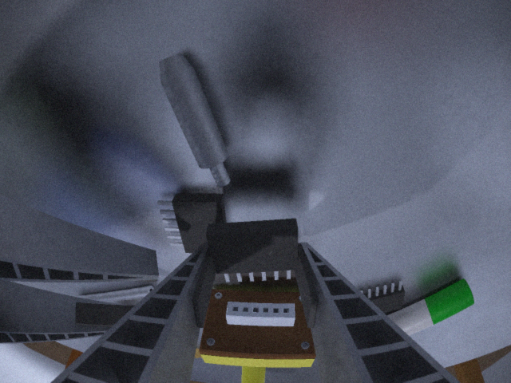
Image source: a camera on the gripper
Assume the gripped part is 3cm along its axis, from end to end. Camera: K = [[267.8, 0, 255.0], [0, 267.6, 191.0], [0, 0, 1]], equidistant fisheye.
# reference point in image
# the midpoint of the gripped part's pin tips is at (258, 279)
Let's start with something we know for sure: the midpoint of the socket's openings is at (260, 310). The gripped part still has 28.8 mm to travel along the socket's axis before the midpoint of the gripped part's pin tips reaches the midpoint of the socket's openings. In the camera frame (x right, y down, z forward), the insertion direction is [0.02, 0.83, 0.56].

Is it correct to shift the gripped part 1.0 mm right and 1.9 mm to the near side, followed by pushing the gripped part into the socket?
Not yet. That move goes the wrong way. Swing the gripped part's tail end 4° right, pivoting on its leading end. Twist it 3° clockwise, as seen from its tail end. Move the gripped part 1.0 mm right and 1.9 mm to the far side. Then push it straight in.

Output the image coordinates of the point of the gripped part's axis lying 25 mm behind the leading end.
(252, 236)

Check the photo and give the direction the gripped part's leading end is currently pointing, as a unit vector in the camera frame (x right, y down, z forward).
[0.08, 0.83, 0.55]

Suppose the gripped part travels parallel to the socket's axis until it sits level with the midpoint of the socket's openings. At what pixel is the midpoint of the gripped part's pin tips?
(258, 313)

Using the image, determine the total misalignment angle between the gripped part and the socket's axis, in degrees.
4°
